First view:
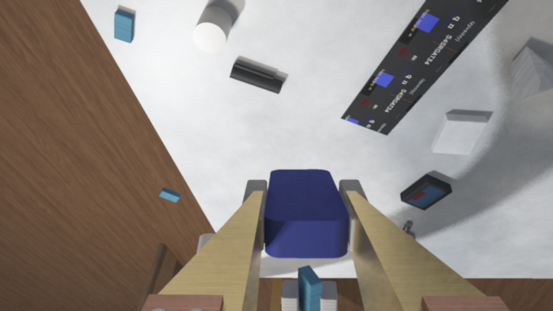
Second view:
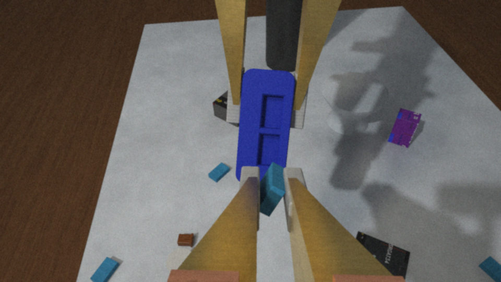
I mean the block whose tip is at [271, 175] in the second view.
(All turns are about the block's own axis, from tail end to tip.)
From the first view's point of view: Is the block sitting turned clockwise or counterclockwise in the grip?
counterclockwise
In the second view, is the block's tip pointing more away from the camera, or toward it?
away
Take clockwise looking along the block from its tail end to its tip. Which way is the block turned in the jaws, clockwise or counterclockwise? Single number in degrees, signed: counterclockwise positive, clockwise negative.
-28
